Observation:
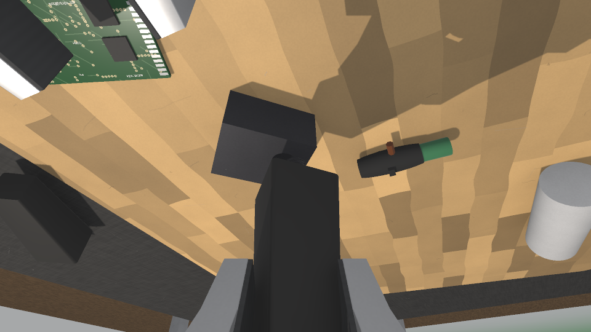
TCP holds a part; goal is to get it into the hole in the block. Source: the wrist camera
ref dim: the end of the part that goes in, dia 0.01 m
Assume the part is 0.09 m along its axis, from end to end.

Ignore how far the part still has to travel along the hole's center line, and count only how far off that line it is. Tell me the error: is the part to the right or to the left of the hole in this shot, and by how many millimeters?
To the right, 5.4 millimeters
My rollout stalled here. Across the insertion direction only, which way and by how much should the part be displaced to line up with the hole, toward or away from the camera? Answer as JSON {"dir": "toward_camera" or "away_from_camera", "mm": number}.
{"dir": "away_from_camera", "mm": 1.7}
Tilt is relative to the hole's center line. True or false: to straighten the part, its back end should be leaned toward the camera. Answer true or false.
false
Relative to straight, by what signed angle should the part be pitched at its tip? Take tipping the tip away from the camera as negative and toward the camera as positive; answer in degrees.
+7°
